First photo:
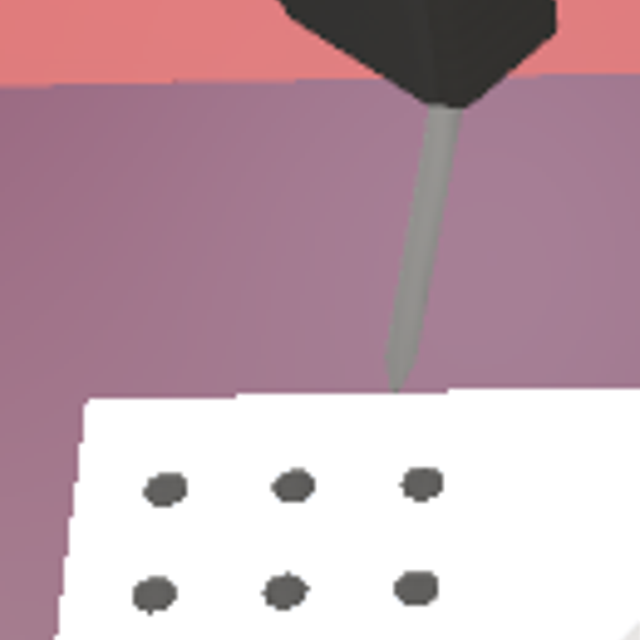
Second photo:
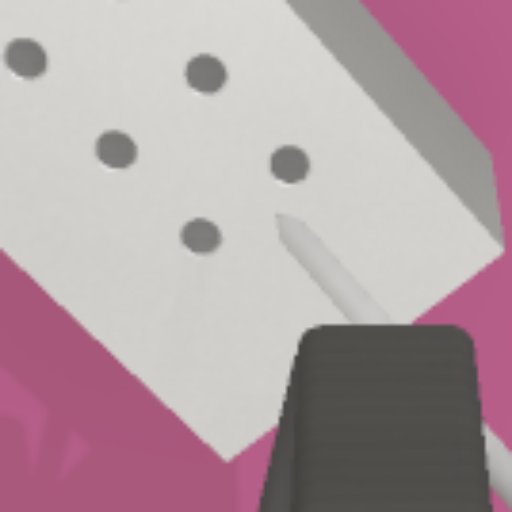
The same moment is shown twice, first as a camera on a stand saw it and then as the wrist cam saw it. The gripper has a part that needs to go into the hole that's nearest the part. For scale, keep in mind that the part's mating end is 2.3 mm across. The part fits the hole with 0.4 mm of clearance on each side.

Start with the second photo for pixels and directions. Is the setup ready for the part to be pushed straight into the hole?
Not yet. Swing the part's tail end 22° to the left, pivoting on its tip. Move the part 0.7 mm to the right and 0.6 mm further from the camera. Then guide it straight in.
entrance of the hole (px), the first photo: (423, 483)
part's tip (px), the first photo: (393, 395)
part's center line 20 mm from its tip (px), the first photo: (434, 172)
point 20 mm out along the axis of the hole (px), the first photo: (391, 319)
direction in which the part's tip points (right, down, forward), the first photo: [-0.24, 0.76, 0.60]
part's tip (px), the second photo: (277, 214)
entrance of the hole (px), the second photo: (289, 166)
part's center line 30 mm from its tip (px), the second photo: (434, 393)
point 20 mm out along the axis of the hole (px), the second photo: (283, 274)
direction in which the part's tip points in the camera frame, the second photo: [-0.43, -0.54, 0.73]
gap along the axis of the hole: 11.0 mm
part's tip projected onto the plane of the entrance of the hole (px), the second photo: (281, 158)
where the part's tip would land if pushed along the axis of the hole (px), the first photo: (411, 483)

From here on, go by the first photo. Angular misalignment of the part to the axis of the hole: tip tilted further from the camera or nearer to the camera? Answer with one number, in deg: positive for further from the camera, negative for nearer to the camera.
-14

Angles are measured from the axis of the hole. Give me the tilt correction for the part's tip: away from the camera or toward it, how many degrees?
Away from the camera, 14°
